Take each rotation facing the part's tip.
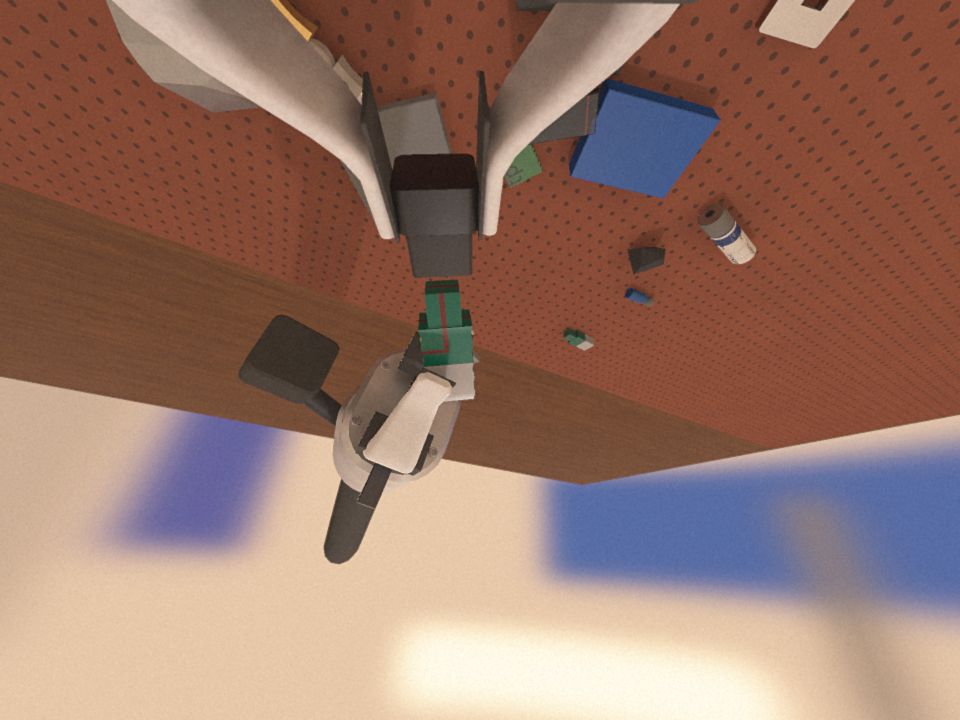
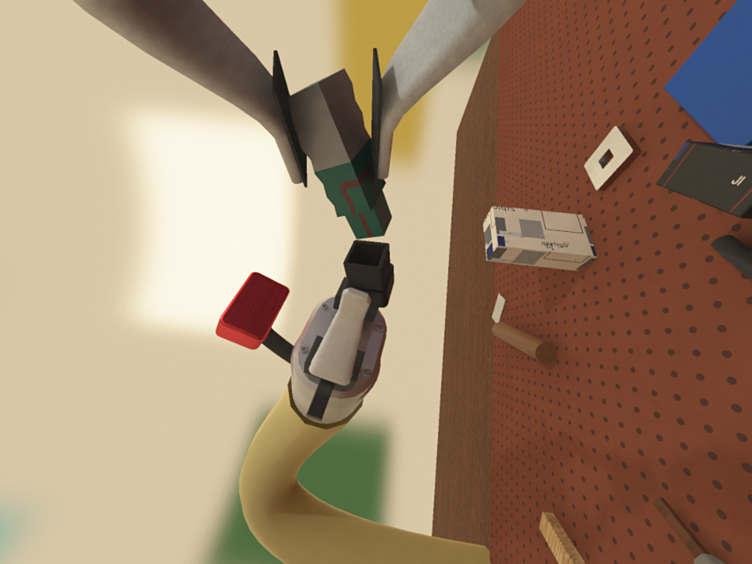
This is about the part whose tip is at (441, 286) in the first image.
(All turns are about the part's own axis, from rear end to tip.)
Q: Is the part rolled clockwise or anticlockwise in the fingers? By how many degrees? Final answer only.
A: anticlockwise, 24°
